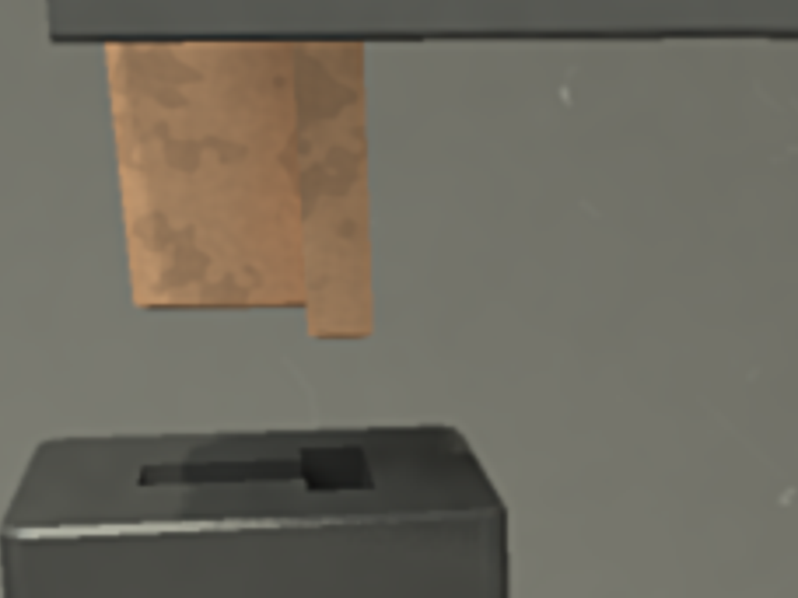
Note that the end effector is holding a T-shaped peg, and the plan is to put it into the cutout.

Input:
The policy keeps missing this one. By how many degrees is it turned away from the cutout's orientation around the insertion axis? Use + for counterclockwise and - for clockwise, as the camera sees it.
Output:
-3°

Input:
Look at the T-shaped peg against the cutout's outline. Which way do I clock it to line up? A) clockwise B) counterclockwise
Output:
B

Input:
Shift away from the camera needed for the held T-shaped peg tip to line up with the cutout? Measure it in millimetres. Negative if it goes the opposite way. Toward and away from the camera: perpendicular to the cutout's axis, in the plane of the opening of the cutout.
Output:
2.7

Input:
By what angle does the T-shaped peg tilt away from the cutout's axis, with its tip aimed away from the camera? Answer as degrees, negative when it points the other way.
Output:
22

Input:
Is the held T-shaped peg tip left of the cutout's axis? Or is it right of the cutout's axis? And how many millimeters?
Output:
0.6 mm right
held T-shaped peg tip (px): (256, 288)
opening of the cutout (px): (255, 470)
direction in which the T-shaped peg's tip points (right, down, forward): [-0.06, 0.79, 0.61]
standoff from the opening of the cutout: 10.5 mm
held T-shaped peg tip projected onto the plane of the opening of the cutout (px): (266, 480)
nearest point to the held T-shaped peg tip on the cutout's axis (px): (245, 283)
